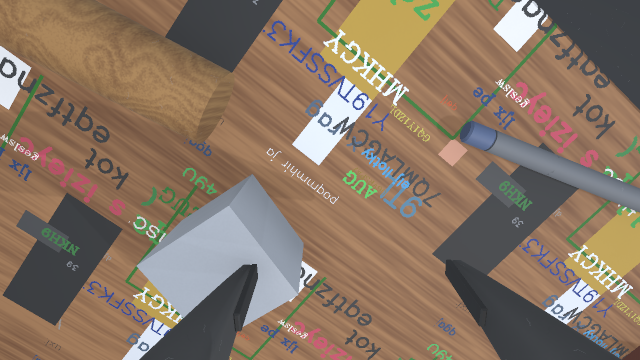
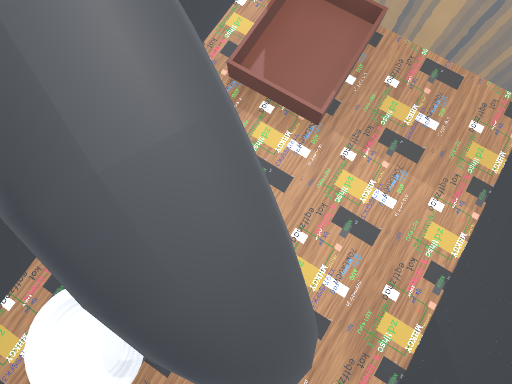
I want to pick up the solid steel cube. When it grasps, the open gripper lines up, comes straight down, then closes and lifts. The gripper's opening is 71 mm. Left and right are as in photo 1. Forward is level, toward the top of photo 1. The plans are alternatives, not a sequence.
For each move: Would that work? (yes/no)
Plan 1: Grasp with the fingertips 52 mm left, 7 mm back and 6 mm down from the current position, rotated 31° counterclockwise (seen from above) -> yes
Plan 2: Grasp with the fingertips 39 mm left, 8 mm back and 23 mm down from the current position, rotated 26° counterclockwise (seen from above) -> yes
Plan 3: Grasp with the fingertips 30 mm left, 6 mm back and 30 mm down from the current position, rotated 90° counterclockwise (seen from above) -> no
